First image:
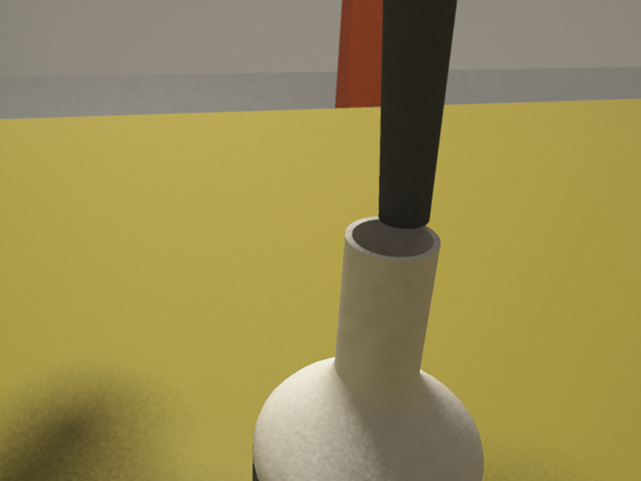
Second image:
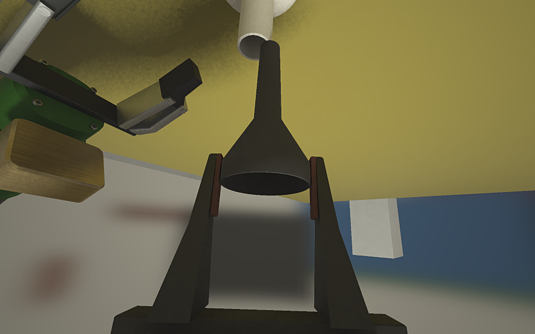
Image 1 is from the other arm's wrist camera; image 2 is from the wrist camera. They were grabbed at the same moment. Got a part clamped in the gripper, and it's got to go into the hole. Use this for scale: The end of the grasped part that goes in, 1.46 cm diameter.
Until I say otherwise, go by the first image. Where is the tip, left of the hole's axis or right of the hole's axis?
Right

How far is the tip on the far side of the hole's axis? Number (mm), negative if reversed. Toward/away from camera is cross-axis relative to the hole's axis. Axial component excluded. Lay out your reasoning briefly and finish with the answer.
The first image: tip at [403, 218], hole at [392, 236]
The second image: tip at [270, 48], hole at [254, 47]
Let g be the gap along the axis, d the offset away from the first image's camera, and s the offset to the right in the first image
s ≈ 1.9 mm
In the first image it looks 4.6 mm out along the axis: 0.89 g + 0.45 d = 4.6
In the second image it looks 9.3 mm across the axis (right is positive): 0.94 d + 0.33 s = 9.3
Solving: g = 0.5 mm, d = 9.2 mm
Final answer: 9.2

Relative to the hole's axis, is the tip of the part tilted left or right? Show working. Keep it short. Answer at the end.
Tip at [403, 218]
30 mm back along its center line: [413, 86]
If it were straight, that would be at [420, 87]
The difference has a component of 7.5 px left
At about 4.86 px/mm, that's 7.5 / 4.86 = 1.5 mm
Its tail end leans asin(1.5 / 30) = 3° that way, so its tip points right
Final answer: Right
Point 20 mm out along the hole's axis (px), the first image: [403, 149]
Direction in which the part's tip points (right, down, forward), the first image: [-0.01, 0.90, 0.44]
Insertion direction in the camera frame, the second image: [0.04, -0.96, 0.28]
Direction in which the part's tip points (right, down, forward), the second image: [0.03, -0.94, 0.34]
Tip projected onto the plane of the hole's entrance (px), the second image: [270, 48]
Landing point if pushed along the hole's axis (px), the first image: [403, 220]

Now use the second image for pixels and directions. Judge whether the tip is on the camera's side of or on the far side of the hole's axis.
Camera's side

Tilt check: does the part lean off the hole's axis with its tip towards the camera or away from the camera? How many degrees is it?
Away, 3°
